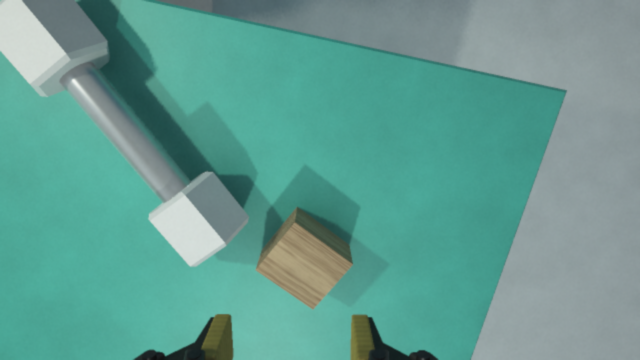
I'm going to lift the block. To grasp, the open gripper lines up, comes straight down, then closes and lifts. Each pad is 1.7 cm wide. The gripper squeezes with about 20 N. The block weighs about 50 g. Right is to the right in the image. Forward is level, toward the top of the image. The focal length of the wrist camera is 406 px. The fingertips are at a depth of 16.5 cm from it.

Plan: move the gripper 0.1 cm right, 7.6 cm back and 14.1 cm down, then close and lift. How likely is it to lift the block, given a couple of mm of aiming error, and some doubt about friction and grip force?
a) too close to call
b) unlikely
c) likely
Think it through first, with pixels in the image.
Open fingertips: (274, 305) and (335, 305)
Their height above the table: 1.6 cm
Way in: clear.
The fingers overlap it by 1.8 cm from their tips.
They meet a corner or a slope.
That's too steep for friction to hold.
Answer: b
